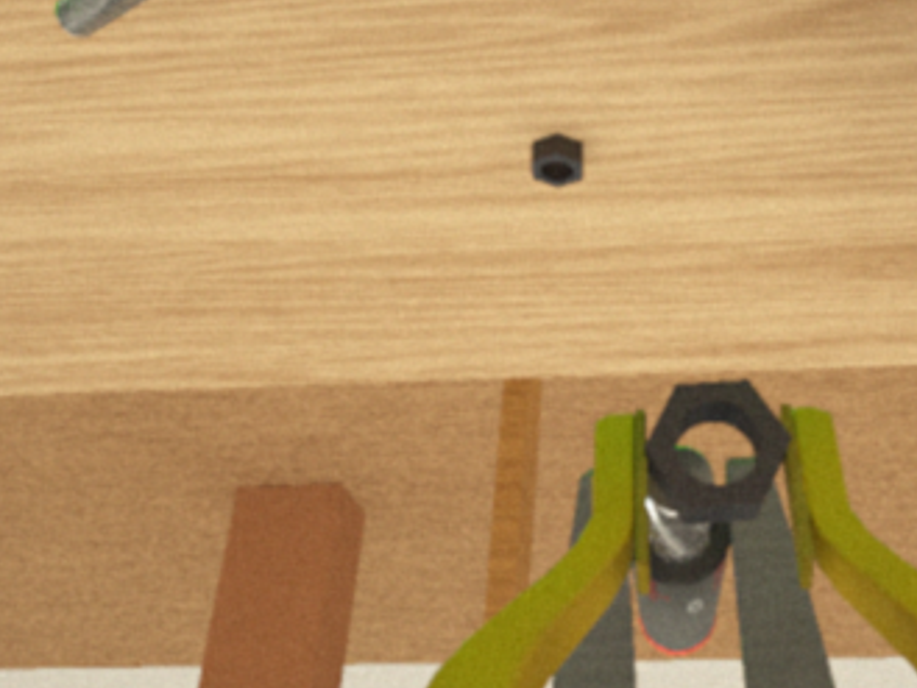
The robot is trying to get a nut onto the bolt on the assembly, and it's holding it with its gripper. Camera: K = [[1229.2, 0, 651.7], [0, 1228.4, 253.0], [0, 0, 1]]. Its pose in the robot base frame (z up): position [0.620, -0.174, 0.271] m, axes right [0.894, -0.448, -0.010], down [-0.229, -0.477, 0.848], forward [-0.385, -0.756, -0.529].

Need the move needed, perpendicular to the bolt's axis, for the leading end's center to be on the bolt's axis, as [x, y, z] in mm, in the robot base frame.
[-4.2, 1.9, 1.0]
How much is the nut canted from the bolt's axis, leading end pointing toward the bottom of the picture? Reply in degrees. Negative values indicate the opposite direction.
+2
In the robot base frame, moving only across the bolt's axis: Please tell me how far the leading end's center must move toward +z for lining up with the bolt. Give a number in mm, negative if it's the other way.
+1.0
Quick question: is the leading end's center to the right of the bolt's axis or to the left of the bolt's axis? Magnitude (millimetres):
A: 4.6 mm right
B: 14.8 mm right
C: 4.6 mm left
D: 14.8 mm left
A
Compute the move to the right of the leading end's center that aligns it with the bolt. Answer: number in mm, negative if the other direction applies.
-4.6
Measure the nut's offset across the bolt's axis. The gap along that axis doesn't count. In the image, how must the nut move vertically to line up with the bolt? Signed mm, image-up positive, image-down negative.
-1.0 mm
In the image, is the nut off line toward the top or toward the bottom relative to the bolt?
Toward the top
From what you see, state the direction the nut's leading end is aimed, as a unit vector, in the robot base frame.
[-0.46, -0.88, -0.10]
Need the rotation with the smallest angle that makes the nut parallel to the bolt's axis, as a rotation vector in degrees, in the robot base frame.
[1, -1, 2]
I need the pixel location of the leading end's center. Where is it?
(714, 462)
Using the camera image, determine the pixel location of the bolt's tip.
(679, 479)
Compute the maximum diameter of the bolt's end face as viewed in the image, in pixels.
72 px
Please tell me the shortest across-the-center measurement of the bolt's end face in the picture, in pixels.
70 px
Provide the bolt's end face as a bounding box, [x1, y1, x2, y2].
[643, 444, 714, 515]
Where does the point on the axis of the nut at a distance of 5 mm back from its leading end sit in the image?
(716, 450)
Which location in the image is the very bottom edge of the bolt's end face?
(679, 515)
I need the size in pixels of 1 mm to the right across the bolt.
7.5
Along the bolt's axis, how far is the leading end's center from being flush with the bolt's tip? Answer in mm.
Unclear from nearly end-on: probably 0 to 14 mm. A side view would settle it.
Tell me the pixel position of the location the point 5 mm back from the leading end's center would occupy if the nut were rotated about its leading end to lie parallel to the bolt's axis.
(715, 451)
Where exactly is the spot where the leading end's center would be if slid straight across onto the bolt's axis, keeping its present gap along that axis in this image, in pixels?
(679, 469)
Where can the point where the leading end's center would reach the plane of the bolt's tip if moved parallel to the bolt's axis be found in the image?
(713, 472)
